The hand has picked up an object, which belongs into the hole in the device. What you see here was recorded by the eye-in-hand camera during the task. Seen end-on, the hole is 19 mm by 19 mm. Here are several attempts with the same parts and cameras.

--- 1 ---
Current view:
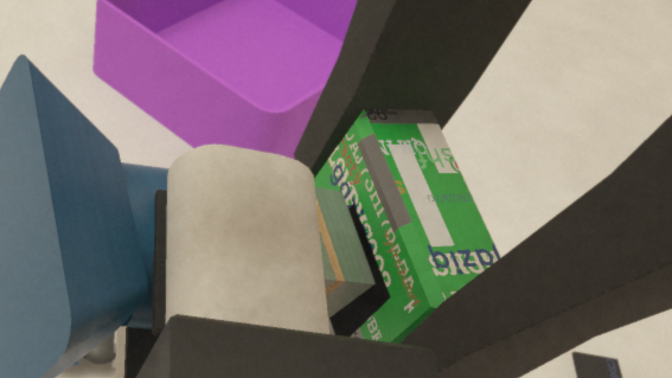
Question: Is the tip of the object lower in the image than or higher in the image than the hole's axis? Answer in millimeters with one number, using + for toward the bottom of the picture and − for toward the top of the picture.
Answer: -2
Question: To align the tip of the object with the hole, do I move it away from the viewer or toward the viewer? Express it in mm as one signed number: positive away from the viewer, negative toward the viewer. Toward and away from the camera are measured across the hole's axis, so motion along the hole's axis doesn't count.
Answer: -1
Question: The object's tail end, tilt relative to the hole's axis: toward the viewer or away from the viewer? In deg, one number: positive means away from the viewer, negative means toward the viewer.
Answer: -11
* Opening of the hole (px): [346, 276]
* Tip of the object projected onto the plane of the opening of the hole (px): [342, 263]
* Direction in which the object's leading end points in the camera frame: [0.84, 0.08, 0.53]

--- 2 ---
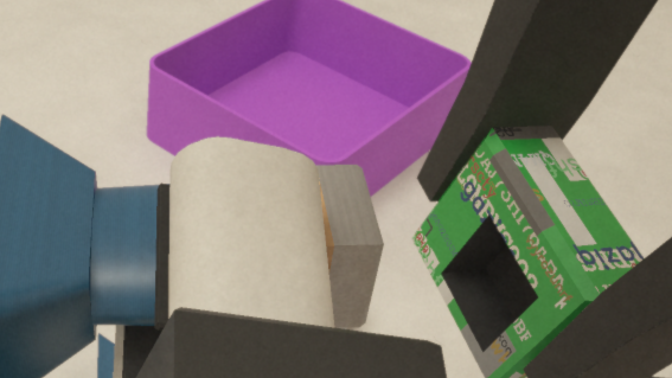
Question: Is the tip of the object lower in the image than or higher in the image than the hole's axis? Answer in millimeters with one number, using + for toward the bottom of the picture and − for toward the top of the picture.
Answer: -9
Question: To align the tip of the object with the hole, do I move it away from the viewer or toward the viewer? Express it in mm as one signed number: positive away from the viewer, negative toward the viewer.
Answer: 12
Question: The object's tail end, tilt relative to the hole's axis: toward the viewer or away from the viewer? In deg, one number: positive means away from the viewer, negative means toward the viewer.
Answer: 19
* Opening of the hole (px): [486, 284]
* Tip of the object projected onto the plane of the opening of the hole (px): [528, 231]
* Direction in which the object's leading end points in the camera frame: [1.00, -0.03, 0.02]

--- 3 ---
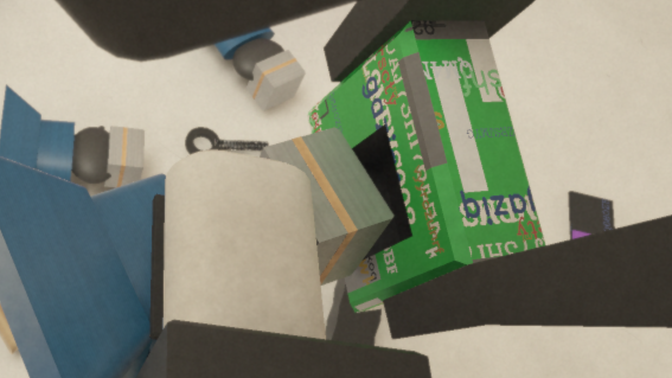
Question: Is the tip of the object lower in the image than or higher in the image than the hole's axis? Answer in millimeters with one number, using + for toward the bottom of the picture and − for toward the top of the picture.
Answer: 0
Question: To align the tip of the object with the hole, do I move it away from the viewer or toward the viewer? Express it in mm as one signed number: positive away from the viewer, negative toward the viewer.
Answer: -2
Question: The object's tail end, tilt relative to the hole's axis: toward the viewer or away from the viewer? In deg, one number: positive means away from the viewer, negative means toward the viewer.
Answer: 1
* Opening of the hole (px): [367, 198]
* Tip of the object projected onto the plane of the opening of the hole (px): [360, 201]
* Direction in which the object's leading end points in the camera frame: [0.90, -0.29, 0.33]

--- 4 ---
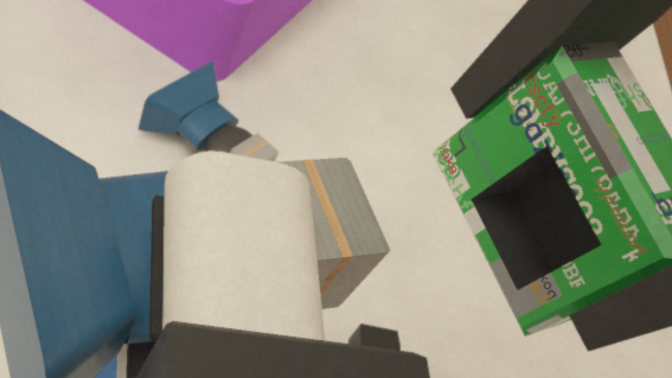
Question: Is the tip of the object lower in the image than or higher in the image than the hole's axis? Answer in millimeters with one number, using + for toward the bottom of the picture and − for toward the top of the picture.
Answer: -5
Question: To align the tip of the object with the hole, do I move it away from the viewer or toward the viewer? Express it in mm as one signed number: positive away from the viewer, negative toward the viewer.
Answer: -15
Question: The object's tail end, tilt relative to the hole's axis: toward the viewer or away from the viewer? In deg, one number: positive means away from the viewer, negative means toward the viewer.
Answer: 8
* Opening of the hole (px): [531, 220]
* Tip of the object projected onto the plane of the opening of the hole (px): [461, 209]
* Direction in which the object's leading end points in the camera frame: [0.92, -0.11, 0.37]

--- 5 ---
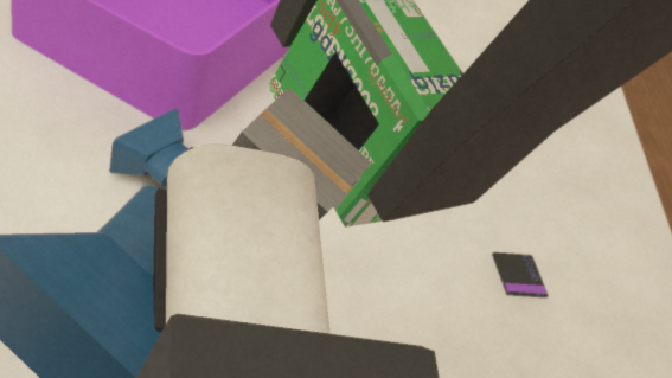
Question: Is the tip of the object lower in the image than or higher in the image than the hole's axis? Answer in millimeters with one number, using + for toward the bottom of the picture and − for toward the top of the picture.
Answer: 6
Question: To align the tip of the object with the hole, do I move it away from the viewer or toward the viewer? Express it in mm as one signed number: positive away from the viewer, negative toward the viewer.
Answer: 16
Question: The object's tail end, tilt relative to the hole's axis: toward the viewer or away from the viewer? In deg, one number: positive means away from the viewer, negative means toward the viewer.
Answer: -13
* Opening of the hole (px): [333, 119]
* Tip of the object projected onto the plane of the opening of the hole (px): [390, 143]
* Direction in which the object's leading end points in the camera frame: [0.60, -0.62, 0.51]

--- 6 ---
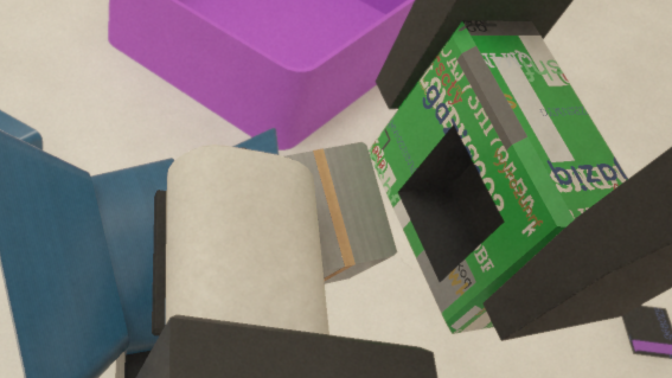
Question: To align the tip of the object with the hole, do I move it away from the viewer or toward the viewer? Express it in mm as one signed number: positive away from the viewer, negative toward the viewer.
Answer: -6
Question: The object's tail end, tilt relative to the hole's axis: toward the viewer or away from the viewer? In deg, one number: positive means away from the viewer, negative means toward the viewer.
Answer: 9
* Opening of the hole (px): [446, 205]
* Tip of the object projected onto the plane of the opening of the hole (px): [424, 206]
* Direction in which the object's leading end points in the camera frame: [0.96, -0.20, 0.21]

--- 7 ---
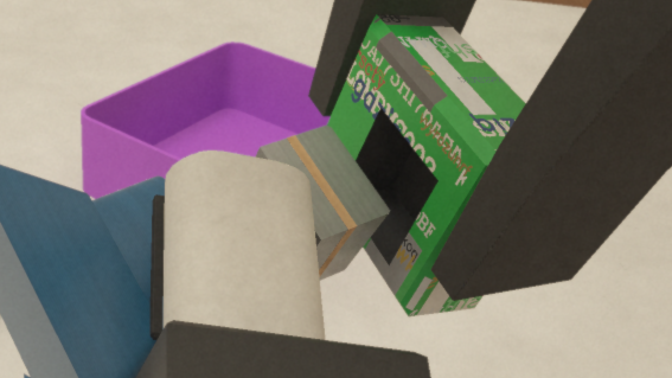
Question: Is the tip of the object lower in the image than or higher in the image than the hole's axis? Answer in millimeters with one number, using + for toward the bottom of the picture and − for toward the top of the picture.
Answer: 2
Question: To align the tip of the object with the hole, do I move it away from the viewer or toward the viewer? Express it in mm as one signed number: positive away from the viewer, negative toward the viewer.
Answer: -6
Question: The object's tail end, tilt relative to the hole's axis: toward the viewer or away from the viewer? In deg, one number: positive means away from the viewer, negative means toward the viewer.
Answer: -2
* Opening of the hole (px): [385, 186]
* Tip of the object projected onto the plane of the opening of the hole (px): [364, 197]
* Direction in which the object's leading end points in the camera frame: [0.86, -0.33, 0.39]

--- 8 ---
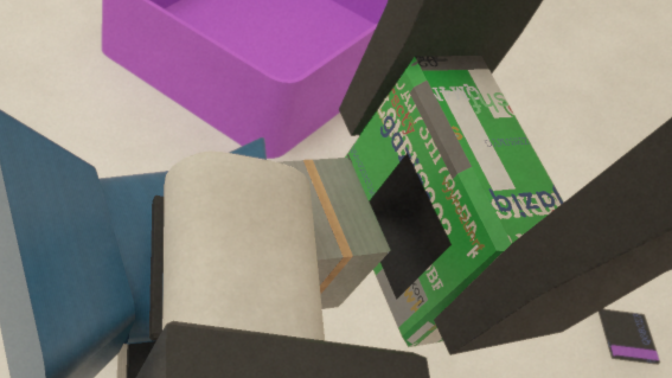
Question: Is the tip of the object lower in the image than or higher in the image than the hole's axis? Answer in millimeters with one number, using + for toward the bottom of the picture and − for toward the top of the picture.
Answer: 0
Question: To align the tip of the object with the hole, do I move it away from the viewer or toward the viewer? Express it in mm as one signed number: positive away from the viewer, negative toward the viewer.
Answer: 0
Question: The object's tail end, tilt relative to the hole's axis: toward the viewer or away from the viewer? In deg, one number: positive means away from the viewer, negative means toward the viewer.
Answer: 0
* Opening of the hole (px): [401, 227]
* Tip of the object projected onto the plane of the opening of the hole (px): [401, 227]
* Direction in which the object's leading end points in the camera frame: [0.92, -0.11, 0.37]
